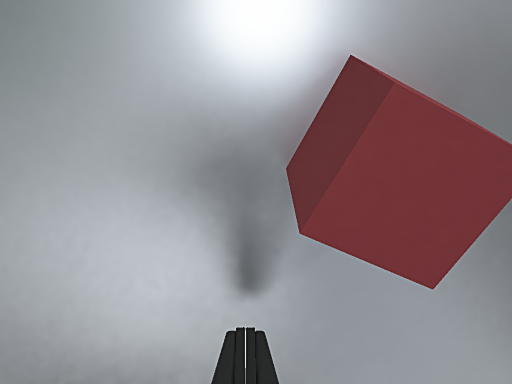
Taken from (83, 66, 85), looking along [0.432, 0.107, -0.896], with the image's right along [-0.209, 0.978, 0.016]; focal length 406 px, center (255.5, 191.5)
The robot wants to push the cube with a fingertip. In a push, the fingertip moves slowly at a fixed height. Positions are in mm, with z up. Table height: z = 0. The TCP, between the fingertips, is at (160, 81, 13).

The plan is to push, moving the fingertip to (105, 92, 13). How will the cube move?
It slides, and turns clockwise by about 35° (seen from above).

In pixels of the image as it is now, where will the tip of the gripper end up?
(362, 144)

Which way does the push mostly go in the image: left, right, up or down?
up

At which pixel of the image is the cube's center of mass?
(389, 166)
